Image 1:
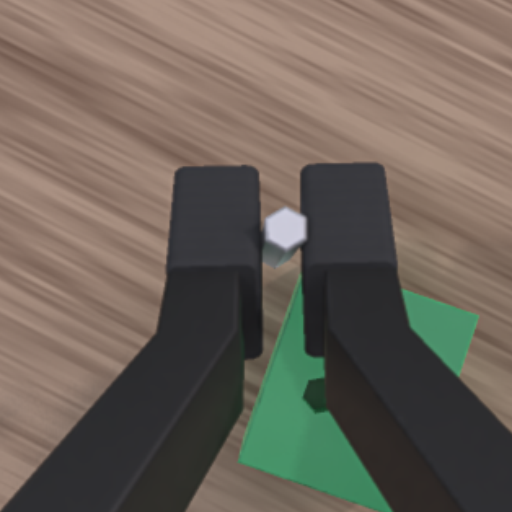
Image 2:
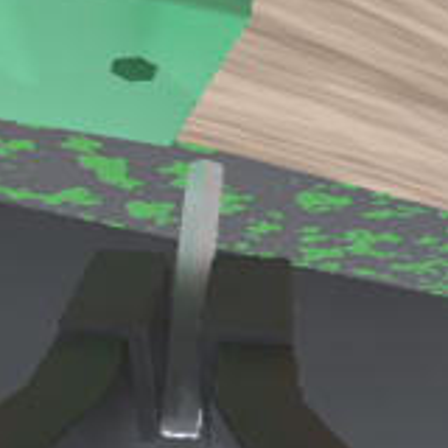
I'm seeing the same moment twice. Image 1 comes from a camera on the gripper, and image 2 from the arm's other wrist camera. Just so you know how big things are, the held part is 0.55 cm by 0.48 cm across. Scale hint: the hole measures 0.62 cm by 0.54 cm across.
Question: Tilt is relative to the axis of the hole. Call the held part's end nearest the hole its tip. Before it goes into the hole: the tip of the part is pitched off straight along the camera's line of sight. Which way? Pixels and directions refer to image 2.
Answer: Toward the lens
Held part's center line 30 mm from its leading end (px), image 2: [184, 375]
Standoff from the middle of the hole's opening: 2.2 mm
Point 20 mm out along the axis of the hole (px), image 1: [327, 408]
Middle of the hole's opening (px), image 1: [321, 395]
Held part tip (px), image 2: [206, 165]
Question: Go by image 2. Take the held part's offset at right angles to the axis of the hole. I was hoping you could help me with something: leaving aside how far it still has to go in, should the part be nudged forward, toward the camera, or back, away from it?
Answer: forward
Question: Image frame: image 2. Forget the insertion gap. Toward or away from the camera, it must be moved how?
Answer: Toward the camera
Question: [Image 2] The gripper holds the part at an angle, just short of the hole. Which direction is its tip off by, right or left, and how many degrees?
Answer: Right, 2 degrees
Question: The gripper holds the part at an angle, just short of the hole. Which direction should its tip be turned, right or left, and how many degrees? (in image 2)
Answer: Left, 2 degrees
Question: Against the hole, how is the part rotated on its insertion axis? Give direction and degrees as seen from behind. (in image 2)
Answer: Anticlockwise 20°
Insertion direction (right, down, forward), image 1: [-0.01, 0.06, 1.00]
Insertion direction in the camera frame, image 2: [0.03, -0.97, 0.26]
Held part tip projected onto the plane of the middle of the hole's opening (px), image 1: [274, 252]
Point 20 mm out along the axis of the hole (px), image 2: [111, 238]
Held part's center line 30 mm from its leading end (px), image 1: [282, 234]
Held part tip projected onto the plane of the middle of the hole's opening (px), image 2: [208, 151]
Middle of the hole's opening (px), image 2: [134, 69]
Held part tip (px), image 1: [274, 251]
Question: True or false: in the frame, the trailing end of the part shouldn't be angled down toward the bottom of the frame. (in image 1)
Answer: False
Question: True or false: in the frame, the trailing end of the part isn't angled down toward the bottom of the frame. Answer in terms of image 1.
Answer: True
